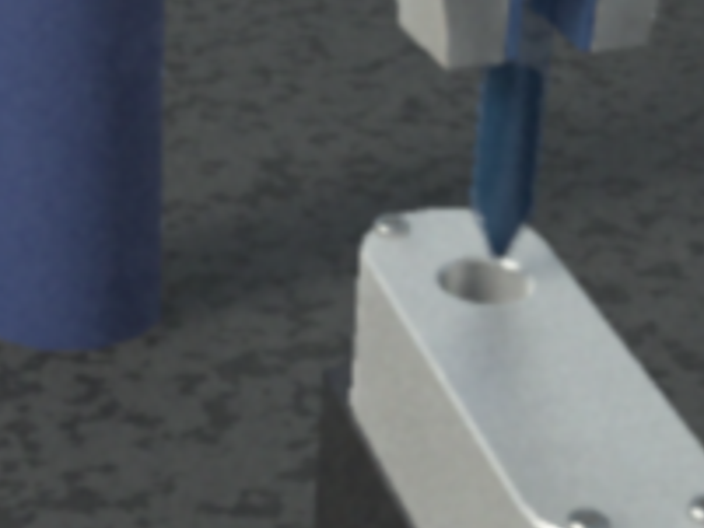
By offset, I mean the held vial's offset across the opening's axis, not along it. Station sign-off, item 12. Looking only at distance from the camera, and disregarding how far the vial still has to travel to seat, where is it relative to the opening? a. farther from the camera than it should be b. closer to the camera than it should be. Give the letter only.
a
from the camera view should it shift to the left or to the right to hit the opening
to the left
